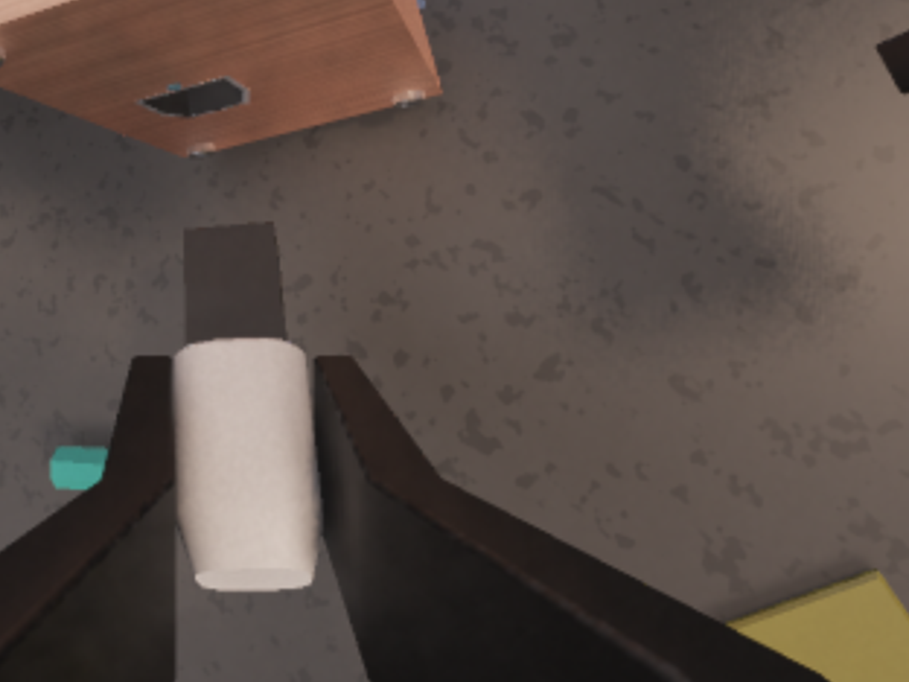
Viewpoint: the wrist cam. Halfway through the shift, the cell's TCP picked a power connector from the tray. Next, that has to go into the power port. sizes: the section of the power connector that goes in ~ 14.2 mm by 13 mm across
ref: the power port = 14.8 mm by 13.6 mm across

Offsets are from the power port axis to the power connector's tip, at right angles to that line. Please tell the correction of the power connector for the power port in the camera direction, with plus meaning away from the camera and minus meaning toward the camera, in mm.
-3 mm
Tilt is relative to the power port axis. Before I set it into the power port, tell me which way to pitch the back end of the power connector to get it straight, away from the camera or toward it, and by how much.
Away from the camera by 21°
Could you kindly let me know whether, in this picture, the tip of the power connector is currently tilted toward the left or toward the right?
The tip is tilted toward the right.
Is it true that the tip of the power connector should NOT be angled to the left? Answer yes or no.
no
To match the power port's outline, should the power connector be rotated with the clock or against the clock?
against
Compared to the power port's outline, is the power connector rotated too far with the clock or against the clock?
with
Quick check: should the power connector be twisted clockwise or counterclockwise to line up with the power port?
counterclockwise
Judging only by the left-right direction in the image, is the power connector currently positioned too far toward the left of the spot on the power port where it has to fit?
No
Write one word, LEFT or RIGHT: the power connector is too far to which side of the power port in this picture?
RIGHT
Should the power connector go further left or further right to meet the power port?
left
